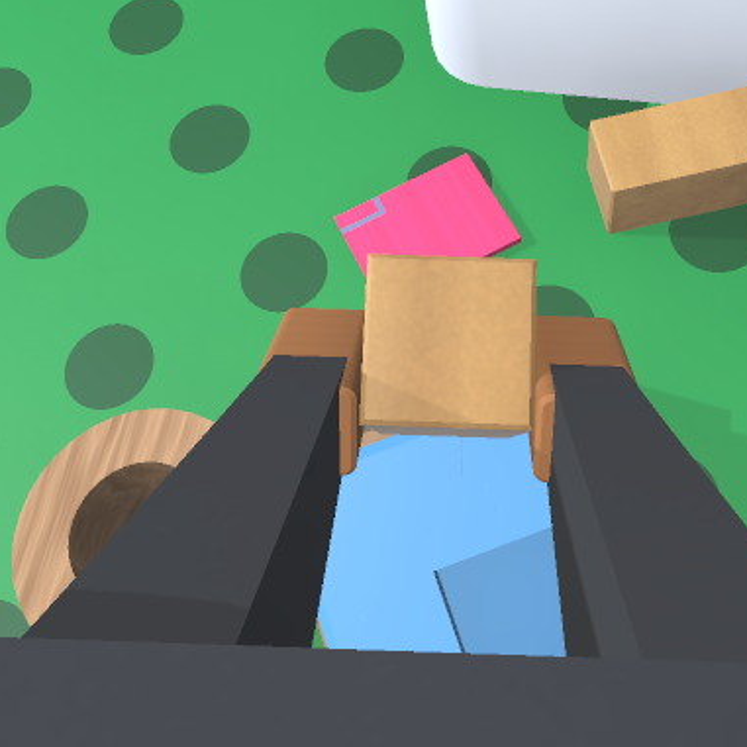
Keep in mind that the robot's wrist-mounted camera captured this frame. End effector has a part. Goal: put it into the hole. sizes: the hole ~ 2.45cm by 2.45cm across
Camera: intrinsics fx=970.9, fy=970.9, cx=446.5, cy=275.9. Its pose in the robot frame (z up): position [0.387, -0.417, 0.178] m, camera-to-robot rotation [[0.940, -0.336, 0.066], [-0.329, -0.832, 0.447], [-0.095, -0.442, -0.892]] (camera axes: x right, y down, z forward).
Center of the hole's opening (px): x=536, y=621
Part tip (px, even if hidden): x=446, y=373
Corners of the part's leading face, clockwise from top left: x=391, y=313, x=506, y=317, x=504, y=434, x=385, y=430
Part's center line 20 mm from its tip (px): x=448, y=358
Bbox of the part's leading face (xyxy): [385, 313, 506, 434]
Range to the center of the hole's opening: 15.7 cm
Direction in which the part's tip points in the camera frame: [-0.01, 0.18, 0.98]

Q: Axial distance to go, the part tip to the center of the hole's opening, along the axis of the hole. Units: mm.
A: Can't tell exactly when looking along the axis: about 18 to 35 mm. A side view would settle it.
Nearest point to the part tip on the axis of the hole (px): x=553, y=650
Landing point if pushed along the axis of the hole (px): x=446, y=385
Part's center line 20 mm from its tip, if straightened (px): x=447, y=358

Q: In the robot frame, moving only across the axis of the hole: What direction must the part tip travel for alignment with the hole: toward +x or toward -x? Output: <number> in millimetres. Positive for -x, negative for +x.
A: -0.7

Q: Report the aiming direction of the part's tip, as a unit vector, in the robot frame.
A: [0.00, 0.29, -0.96]

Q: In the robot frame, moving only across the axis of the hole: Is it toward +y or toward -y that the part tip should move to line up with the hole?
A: -y

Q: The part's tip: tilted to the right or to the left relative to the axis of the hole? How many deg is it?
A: 0°

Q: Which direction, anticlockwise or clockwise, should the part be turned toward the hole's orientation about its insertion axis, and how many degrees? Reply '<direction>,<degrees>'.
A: anticlockwise,22

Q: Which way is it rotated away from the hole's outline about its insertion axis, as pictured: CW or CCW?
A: CW

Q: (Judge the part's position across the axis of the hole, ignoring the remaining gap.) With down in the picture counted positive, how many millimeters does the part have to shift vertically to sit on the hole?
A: 35.7 mm

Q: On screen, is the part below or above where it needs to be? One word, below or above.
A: above

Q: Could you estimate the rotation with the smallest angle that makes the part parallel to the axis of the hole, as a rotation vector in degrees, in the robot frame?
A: [0, 0, 0]
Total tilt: 0°
